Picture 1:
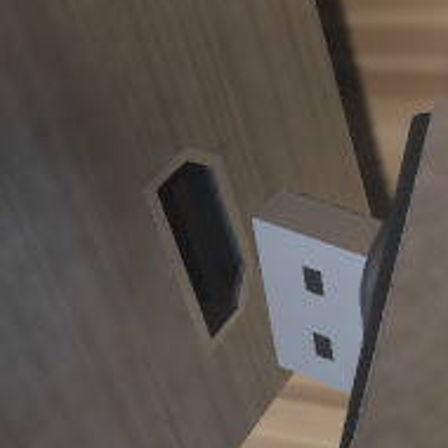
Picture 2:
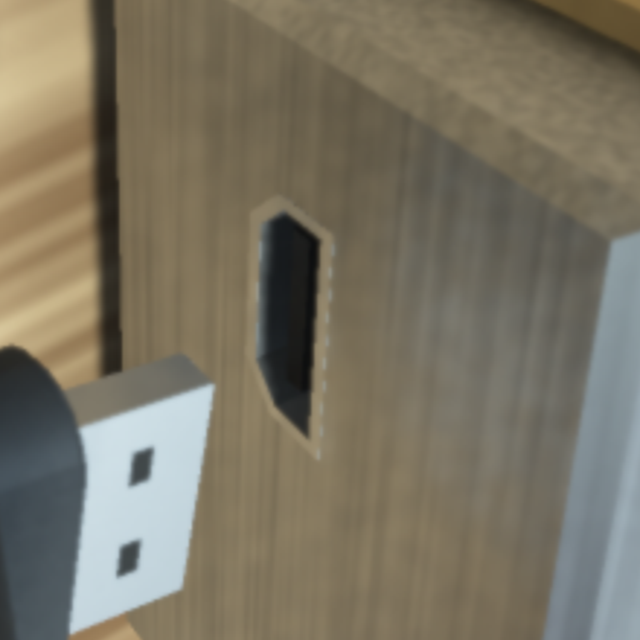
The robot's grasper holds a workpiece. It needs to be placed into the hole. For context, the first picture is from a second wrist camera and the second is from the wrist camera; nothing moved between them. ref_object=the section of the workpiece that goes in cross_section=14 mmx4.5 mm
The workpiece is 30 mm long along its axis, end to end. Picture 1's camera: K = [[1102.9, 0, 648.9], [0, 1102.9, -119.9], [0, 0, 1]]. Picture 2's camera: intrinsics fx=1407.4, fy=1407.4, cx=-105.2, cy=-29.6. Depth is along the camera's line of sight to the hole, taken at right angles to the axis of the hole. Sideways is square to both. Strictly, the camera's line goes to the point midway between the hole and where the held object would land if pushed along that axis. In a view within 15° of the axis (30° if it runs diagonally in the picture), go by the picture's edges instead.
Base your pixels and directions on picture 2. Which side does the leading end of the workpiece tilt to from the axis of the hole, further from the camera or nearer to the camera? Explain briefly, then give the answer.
If it were straight, the workpiece would be seen about 66° from end-on
It's seen about 59° from end-on
Its rear end leans 66 - 59 = 7° nearer to the camera, so its leading end points further from the camera
So: further

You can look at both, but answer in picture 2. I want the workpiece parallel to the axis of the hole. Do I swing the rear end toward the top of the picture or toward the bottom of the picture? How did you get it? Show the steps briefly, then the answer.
Leading end at [175, 461]
10 mm back along its center line: [17, 517]
If it were straight, that would be at [14, 533]
The difference has a component of 14.0 px toward the top of the picture
At about 20.83 px/mm, that's 14.0 / 20.83 = 0.7 mm
Its rear end leans asin(0.7 / 10) = 4° that way, so its leading end points toward the bottom of the picture
So: down

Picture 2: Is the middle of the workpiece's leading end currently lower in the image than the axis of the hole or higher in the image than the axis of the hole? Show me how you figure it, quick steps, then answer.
Leading end at [175, 461], hole at [286, 317]
Gap along the axis ≈ 10.0 mm
Pushed straight in, it lands at [321, 395]
Its miss has a component of 85.2 px toward the bottom of the picture
Scale that way ≈ 18.63 px/mm
Offset = 85.2 / 18.63 = 4.6 mm
So: lower
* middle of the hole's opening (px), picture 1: [207, 242]
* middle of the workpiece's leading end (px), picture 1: [284, 268]
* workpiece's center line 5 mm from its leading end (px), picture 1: [348, 291]
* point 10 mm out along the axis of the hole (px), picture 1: [322, 267]
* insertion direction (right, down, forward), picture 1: [-0.94, -0.07, 0.32]
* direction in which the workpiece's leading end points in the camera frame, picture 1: [-0.94, -0.21, 0.28]
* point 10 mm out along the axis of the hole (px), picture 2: [139, 379]
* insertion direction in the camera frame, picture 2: [0.90, -0.26, 0.34]
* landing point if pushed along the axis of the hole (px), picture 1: [164, 242]
